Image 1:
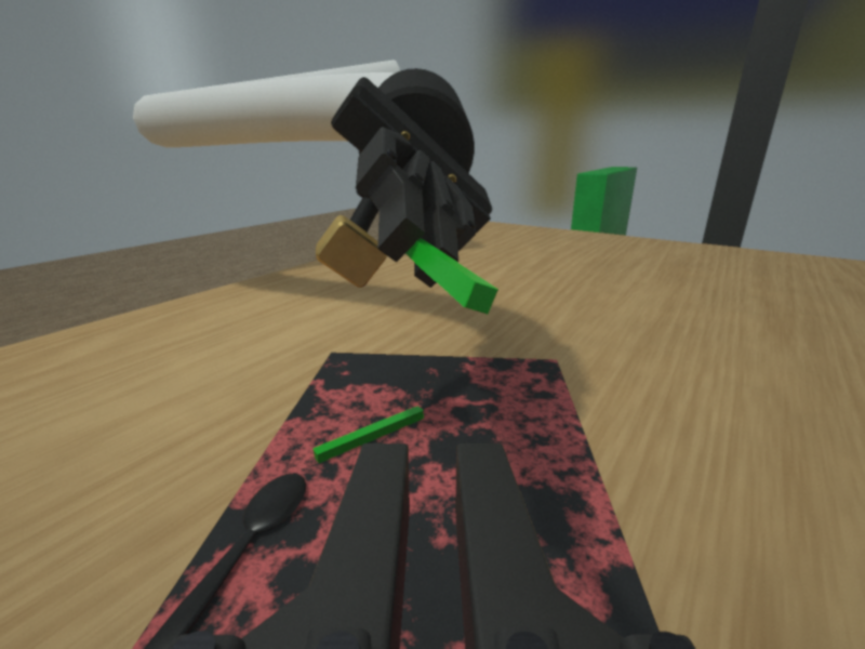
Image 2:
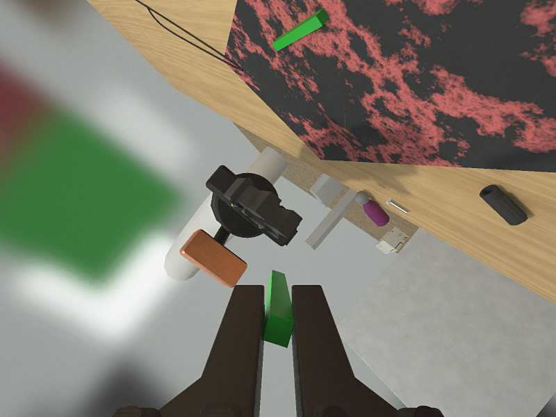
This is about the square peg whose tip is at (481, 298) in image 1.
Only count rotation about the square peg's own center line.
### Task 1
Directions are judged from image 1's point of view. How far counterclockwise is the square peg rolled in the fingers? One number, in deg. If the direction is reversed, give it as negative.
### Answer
+18
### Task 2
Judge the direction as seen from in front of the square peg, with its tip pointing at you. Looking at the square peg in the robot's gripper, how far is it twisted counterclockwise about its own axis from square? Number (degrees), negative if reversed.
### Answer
+18
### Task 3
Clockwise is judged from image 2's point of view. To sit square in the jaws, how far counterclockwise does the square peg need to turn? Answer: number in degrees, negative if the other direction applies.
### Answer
+18
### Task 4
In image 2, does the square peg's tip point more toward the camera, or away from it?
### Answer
away
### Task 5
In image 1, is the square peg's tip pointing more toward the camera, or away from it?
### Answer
toward
